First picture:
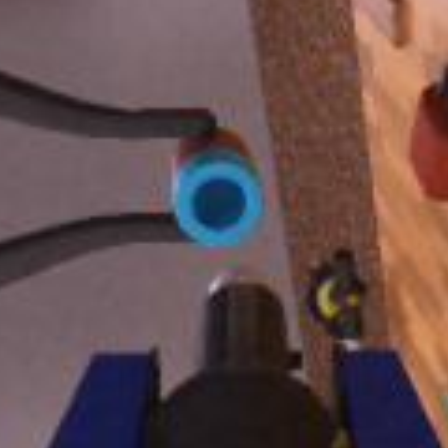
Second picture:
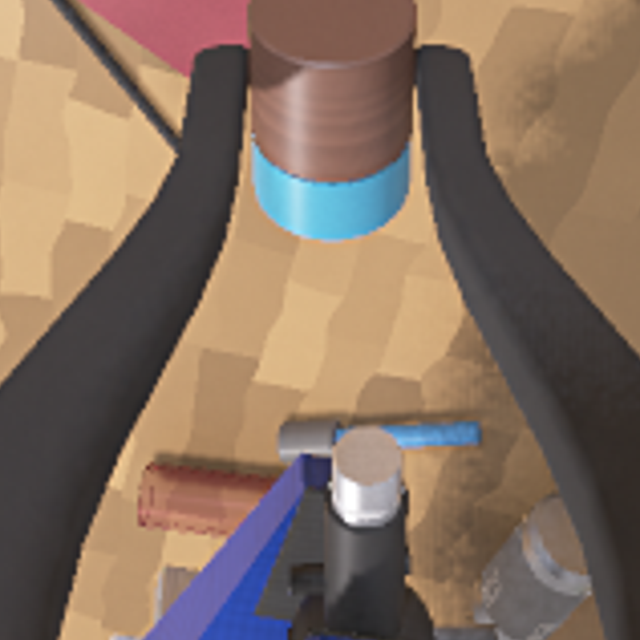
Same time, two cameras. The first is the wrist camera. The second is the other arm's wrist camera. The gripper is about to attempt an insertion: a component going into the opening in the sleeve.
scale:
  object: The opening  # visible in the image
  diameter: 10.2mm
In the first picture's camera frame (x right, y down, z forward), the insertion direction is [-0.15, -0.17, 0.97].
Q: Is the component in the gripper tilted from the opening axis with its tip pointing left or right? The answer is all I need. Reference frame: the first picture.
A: Right

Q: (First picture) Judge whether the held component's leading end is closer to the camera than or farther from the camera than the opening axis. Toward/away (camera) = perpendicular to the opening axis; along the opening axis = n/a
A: Closer

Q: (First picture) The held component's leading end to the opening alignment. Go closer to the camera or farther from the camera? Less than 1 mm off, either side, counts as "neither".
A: Farther
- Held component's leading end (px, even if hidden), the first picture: (243, 294)
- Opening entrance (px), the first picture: (219, 203)
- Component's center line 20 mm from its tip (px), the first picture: (242, 372)
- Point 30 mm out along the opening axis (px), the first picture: (232, 269)
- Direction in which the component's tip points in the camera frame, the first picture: [-0.05, -0.18, 0.98]
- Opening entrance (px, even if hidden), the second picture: (332, 181)
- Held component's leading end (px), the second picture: (367, 455)
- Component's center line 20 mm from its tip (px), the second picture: (365, 561)
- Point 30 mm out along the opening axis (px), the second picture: (332, 361)
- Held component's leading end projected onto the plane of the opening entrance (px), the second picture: (373, 180)
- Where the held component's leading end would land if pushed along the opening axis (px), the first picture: (218, 180)

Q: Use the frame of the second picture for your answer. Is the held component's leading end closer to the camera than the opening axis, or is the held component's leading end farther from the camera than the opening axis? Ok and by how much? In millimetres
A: 0 mm

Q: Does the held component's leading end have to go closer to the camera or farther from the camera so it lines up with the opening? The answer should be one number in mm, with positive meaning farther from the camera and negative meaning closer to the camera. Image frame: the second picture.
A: 0
